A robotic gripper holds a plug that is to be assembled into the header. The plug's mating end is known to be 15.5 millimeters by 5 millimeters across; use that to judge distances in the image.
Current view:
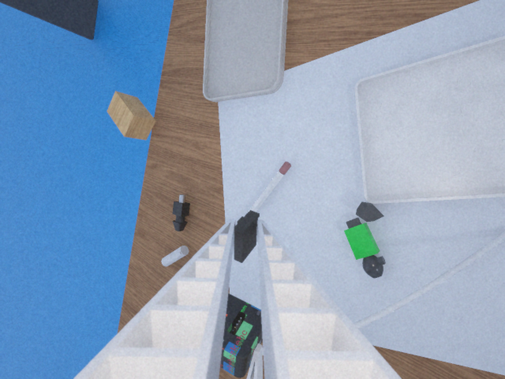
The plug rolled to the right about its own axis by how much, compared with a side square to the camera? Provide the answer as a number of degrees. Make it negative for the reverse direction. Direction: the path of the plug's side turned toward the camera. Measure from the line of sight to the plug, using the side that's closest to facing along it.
-29
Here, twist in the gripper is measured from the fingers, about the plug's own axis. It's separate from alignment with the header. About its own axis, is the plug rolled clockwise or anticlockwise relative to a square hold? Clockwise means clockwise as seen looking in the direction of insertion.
Clockwise
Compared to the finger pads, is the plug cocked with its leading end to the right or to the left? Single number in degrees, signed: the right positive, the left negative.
0
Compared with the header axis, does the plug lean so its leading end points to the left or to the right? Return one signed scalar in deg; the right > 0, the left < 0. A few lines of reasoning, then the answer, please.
Leading end at [245, 252]
20 mm back along its center line: [246, 223]
If it were straight, that would be at [248, 222]
The difference has a component of 2.2 px to the left
At about 2.04 px/mm, that's 2.2 / 2.04 = 1.1 mm
Its rear end leans asin(1.1 / 20) = 3° that way, so its leading end points to the right
So: 3
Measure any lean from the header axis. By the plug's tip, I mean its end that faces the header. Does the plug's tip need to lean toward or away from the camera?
It needs to lean toward the camera.
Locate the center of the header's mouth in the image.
[237, 322]
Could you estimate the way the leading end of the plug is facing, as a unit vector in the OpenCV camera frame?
[-0.03, 0.83, 0.56]
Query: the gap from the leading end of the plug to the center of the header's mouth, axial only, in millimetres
59.1 mm
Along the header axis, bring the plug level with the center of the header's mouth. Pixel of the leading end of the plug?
[238, 320]
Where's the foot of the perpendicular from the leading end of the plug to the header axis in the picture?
[244, 254]
